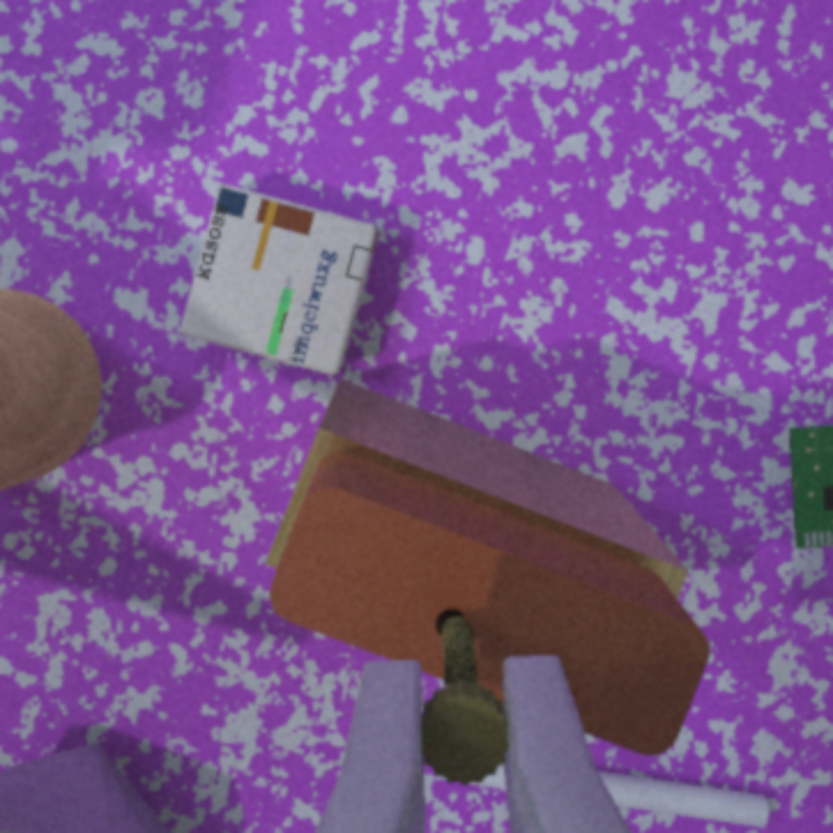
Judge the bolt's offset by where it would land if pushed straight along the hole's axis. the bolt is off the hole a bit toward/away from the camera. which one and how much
away, 0.7 mm
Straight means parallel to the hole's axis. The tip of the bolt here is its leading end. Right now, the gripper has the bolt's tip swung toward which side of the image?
Right
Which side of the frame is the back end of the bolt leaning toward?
Left
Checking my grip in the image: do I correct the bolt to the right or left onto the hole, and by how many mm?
Left, 0.9 mm
